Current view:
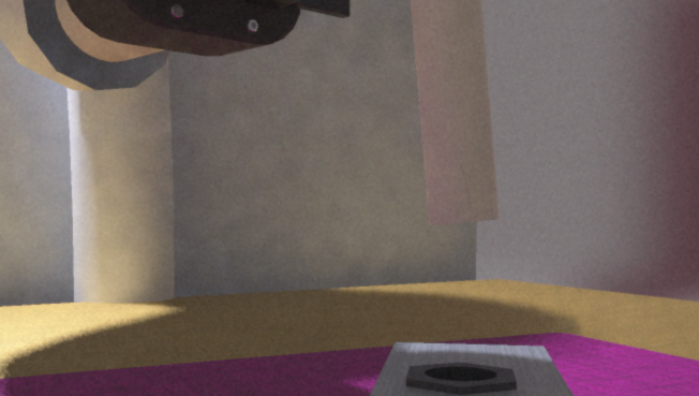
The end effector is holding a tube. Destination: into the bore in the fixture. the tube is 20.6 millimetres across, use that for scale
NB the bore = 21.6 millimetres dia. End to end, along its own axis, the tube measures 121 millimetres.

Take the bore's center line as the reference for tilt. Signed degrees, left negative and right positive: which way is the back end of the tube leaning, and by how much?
-6°
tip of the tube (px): (464, 222)
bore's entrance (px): (460, 373)
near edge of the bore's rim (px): (460, 381)
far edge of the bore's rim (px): (461, 366)
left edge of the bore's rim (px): (424, 372)
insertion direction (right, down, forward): [-0.01, 1.00, 0.06]
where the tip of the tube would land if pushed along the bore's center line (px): (461, 373)
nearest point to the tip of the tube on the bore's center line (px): (463, 222)
